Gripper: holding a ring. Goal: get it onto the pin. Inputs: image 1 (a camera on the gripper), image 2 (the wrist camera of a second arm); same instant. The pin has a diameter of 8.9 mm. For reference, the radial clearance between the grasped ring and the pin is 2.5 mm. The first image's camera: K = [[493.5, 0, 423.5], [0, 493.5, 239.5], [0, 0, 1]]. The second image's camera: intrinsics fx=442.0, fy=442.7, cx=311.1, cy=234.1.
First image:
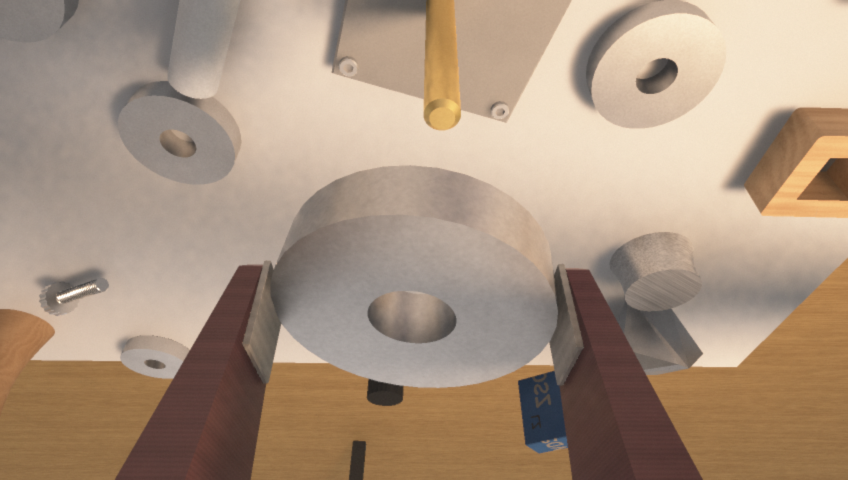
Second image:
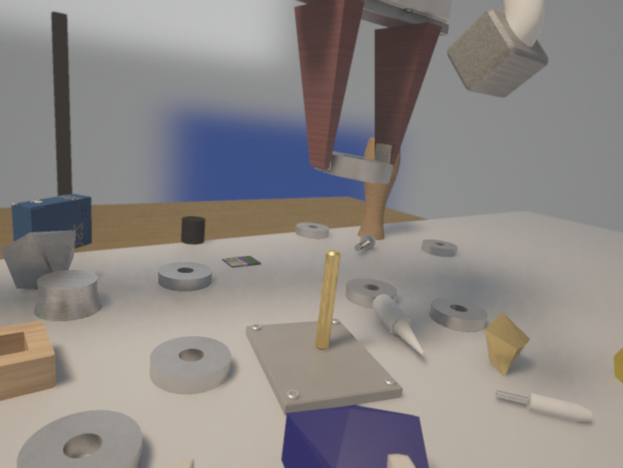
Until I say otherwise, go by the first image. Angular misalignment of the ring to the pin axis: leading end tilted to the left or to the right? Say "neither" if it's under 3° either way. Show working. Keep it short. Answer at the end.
Leading end at (418, 268)
10 mm back along its center line: (412, 317)
If it were straight, that would be at (417, 319)
The difference has a component of 4.9 px to the left
At about 6.37 px/mm, that's 4.9 / 6.37 = 0.8 mm
Its rear end leans asin(0.8 / 10) = 5° that way, so its leading end points to the right
Answer: right
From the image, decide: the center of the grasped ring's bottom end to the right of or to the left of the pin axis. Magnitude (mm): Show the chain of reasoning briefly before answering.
Leading end at (418, 268), pin at (442, 118)
Gap along the axis ≈ 45.9 mm
Pushed straight on, it lands at (422, 112)
Its miss has a component of 19.7 px to the left
Scale that way ≈ 4.29 px/mm
Offset = 19.7 / 4.29 = 4.6 mm
Answer: left, 4.6 mm
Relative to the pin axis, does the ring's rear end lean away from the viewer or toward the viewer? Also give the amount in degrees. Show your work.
Leading end at (418, 268)
10 mm back along its center line: (412, 317)
If it were straight, that would be at (417, 319)
The difference has a component of 1.8 px toward the viewer
At about 3.44 px/mm, that's 1.8 / 3.44 = 0.5 mm
Its rear end leans asin(0.5 / 10) = 3° that way, so its leading end points away from the viewer
Answer: toward, 3°
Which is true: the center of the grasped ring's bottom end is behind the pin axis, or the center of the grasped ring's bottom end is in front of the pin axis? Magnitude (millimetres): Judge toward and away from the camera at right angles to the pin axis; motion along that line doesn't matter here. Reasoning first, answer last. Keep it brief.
The first image: leading end at (418, 268), pin at (442, 118)
The second image: leading end at (351, 175), pin at (333, 251)
Let g be the gap along the axis, d the offset away from the first image's camera, and s the offset to the right in the first image
s ≈ -4.6 mm
In the first image it looks 24.8 mm out along the axis: 0.57 g + 0.82 d + 0.03 s = 24.8
In the second image it looks 44.6 mm out along the axis: 0.96 g + 0.2 d - 0.19 s = 44.6
Solving: g = 45.9 mm, d = -1.5 mm
Answer: in front, 1.5 mm
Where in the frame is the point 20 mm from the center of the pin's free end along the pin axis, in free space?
(443, 175)
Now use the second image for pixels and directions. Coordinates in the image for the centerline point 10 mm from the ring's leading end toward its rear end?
(354, 157)
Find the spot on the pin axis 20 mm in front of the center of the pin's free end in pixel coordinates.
(337, 218)
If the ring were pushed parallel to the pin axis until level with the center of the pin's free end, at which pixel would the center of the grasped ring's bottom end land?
(341, 251)
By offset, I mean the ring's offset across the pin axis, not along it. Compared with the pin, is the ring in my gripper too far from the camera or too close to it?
It's too far from the camera.
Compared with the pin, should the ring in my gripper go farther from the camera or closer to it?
It should go closer to the camera.
